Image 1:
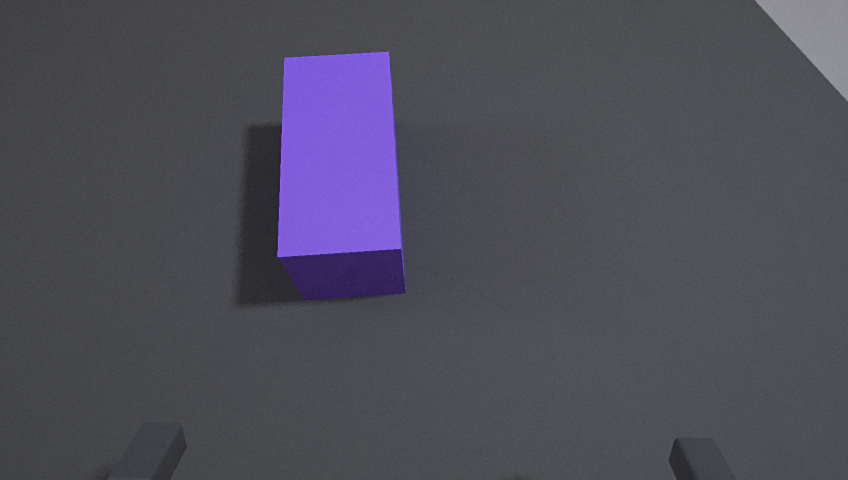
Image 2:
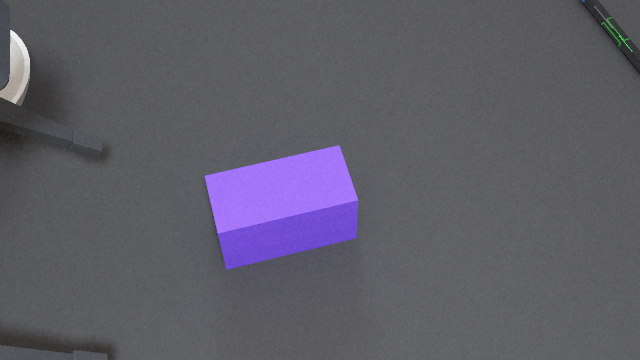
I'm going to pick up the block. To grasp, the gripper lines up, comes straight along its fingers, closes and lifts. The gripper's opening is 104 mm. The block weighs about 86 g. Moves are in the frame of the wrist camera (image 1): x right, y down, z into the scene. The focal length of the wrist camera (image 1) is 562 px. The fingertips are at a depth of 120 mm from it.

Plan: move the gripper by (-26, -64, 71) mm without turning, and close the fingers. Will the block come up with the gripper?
Yes.
